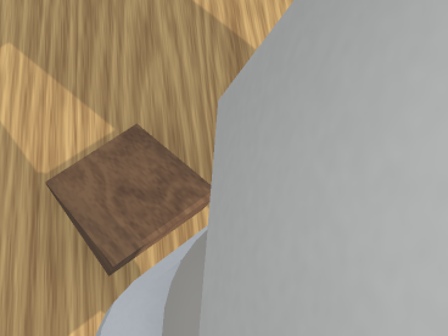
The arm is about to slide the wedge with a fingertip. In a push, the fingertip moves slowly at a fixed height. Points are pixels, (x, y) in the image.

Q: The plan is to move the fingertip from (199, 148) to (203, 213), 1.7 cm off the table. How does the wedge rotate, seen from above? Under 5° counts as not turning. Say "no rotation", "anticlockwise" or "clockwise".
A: clockwise
